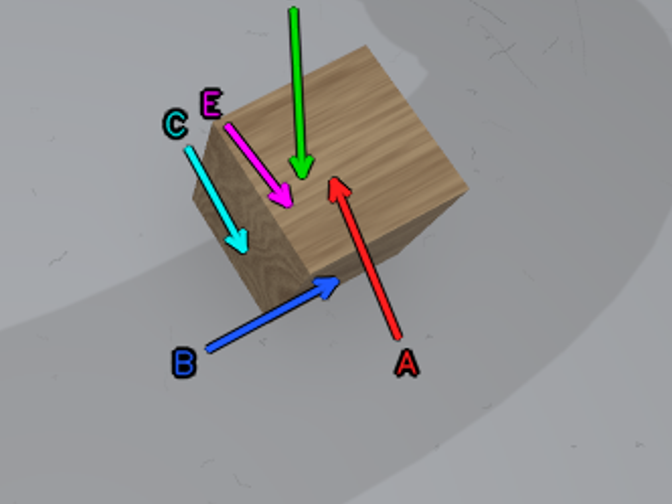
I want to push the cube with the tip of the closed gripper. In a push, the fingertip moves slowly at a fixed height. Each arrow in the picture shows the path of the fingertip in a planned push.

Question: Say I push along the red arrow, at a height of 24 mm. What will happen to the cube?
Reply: It slides, and turns counterclockwise by about 30° (seen from above).
